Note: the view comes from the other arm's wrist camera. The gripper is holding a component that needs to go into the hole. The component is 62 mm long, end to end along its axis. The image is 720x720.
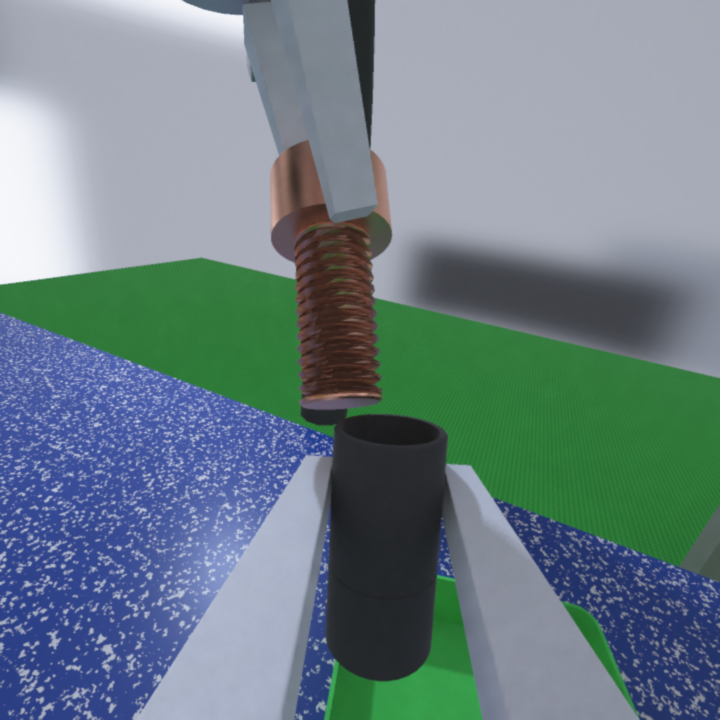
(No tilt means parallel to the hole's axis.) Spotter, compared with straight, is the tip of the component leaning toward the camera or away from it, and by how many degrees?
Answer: Toward the camera, 21°

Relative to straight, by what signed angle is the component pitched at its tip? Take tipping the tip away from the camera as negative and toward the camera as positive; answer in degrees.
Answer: +21°

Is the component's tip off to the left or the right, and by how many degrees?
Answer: The right, 7°

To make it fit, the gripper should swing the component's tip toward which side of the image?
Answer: Left

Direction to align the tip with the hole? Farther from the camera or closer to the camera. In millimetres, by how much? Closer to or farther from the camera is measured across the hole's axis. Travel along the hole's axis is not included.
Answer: closer, 5.1 mm

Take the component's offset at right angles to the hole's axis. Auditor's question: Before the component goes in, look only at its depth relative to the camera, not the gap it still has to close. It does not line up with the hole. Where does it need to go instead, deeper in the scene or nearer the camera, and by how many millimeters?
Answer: Nearer the camera, 5.1 mm
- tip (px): [341, 404]
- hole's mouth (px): [390, 428]
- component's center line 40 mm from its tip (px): [332, 248]
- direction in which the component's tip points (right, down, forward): [0.07, 0.97, -0.23]
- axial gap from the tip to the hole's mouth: 3.5 mm
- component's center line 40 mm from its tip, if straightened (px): [349, 226]
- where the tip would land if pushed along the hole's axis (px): [341, 419]
